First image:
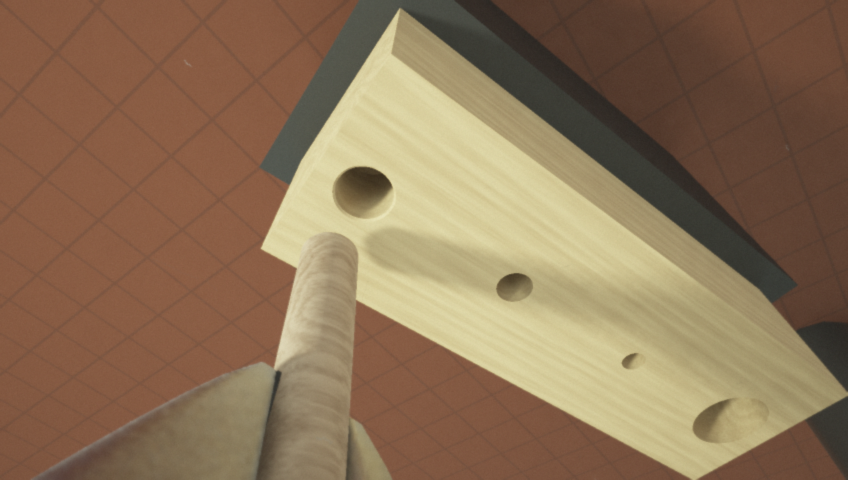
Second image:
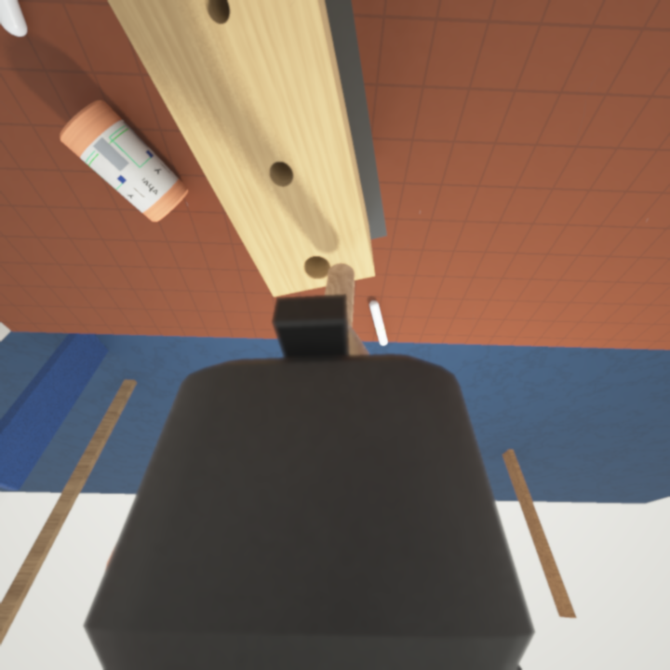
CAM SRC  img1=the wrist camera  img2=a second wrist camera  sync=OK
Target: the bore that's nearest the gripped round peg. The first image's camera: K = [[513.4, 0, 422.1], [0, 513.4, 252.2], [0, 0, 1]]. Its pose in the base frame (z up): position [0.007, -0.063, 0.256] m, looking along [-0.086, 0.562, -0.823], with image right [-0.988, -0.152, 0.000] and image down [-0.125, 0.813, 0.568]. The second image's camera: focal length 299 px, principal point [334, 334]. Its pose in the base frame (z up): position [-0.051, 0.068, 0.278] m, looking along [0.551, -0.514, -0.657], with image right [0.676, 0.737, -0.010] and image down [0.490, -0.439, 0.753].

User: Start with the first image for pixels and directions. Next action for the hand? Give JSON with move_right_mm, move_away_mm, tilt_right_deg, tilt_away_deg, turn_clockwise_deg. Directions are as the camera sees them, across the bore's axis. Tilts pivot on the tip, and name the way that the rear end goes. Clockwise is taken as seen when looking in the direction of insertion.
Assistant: {"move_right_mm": 4.7, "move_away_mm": -12.5, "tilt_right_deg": -4, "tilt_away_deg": 2, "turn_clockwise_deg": 0}
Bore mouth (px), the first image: [364, 194]
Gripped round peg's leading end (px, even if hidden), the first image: [330, 251]
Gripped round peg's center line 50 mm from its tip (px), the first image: [305, 430]
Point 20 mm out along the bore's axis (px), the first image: [355, 241]
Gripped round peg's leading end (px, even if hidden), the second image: [341, 272]
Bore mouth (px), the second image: [316, 267]
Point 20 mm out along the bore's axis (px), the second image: [314, 293]
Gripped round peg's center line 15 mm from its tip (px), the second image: [339, 291]
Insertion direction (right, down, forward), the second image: [0.01, -0.75, 0.66]
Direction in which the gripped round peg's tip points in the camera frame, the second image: [0.08, -0.73, 0.68]
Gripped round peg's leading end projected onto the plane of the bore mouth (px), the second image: [341, 262]
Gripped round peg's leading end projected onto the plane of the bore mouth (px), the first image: [335, 233]
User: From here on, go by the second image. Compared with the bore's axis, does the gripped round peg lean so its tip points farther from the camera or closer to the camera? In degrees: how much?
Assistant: Farther, 2°
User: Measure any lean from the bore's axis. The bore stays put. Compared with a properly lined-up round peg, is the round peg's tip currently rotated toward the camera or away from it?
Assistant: The tip is rotated 2° away from the camera.
